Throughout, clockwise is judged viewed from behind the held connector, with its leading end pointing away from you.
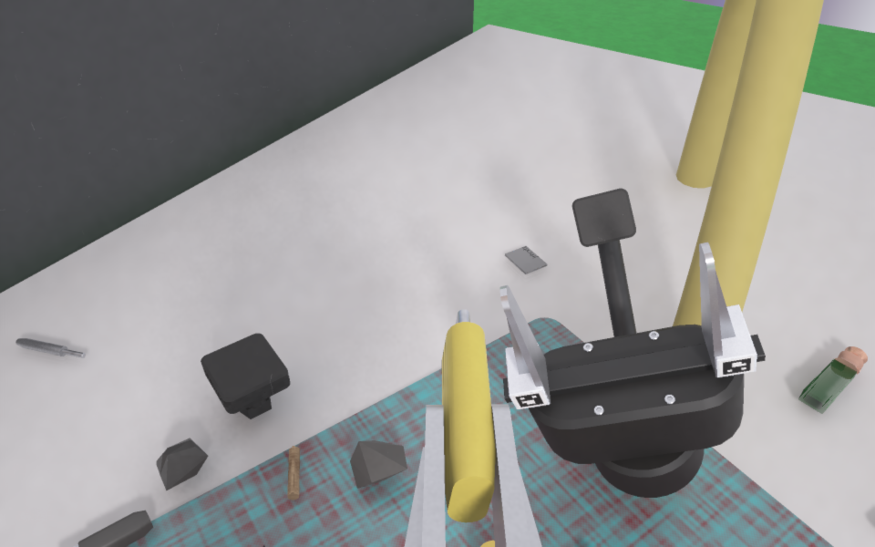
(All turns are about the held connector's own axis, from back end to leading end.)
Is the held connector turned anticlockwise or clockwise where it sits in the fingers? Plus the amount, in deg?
clockwise, 7 degrees
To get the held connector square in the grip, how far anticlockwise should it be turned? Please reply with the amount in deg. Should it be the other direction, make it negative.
7
